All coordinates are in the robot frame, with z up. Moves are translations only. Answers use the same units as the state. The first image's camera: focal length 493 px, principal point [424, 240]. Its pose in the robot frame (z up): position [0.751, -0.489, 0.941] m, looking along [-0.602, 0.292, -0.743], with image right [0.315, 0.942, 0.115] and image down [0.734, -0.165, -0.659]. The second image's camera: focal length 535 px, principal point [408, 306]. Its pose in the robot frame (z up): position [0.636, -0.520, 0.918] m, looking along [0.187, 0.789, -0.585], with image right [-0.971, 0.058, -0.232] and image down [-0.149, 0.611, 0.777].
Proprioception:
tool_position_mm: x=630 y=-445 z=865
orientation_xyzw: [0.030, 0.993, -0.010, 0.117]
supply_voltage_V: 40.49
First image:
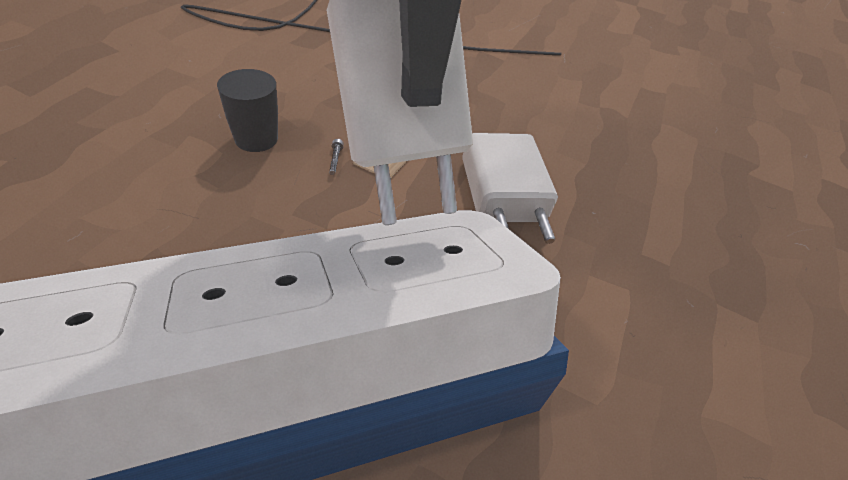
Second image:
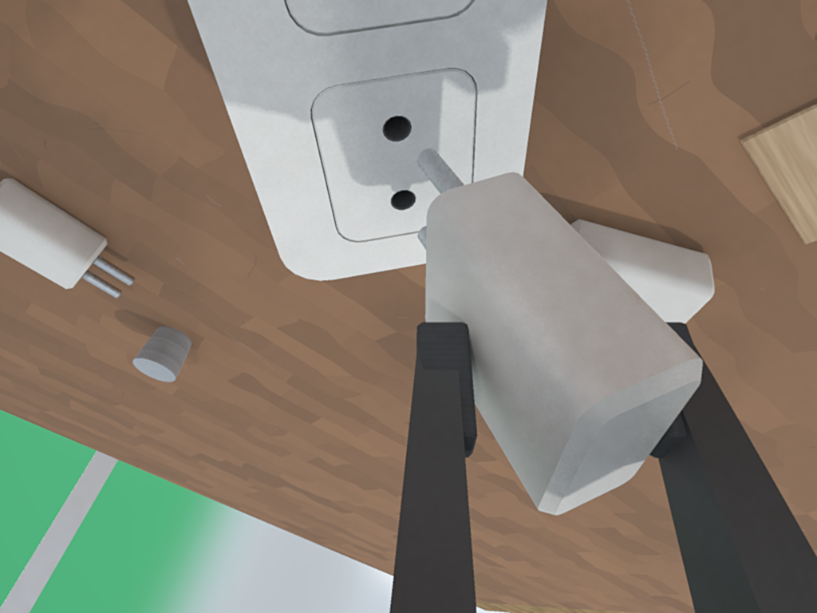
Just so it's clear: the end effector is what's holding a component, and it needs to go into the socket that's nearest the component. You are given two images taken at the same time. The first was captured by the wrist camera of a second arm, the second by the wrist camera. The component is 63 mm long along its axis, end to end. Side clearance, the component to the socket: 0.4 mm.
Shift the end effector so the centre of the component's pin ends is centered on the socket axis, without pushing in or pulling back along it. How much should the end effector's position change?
x=3 y=0 z=1
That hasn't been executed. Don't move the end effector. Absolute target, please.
x=630 y=-445 z=865
